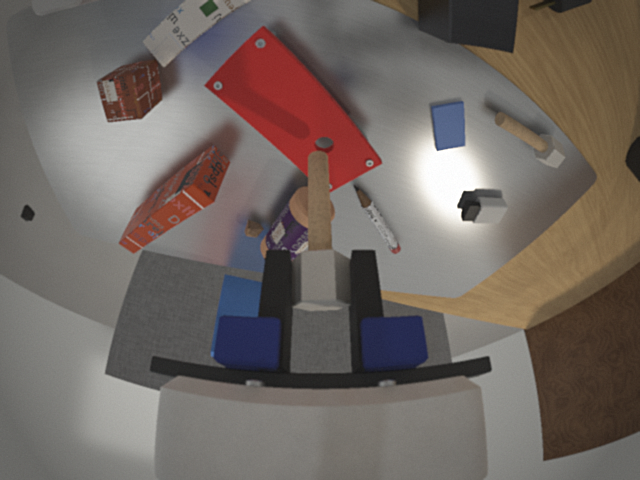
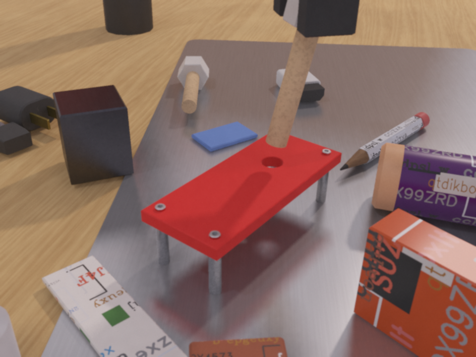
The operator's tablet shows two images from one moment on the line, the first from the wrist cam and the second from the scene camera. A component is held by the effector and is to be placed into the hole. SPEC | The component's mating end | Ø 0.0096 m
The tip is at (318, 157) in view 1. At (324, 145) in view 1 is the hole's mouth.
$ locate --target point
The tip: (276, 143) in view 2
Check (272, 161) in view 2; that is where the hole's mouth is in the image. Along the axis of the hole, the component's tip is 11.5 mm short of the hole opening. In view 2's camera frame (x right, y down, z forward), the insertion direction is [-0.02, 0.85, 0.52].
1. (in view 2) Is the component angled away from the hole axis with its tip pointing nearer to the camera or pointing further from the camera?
Nearer
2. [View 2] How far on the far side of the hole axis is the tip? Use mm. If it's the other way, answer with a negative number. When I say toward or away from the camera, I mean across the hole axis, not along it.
-3.0
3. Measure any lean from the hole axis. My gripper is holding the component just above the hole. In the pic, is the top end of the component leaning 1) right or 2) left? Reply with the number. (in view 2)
1
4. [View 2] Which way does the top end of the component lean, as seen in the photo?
Right
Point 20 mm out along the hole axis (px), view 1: (324, 167)
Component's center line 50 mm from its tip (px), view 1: (320, 253)
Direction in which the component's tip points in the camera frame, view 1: [-0.02, -0.92, 0.40]
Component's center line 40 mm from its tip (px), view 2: (301, 56)
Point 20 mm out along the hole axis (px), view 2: (274, 122)
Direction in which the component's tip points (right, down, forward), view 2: [-0.23, 0.87, 0.44]
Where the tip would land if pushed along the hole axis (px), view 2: (274, 165)
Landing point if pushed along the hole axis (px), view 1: (318, 145)
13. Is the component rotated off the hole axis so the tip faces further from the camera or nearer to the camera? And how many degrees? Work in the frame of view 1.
Nearer, 13 degrees
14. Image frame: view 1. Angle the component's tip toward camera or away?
away
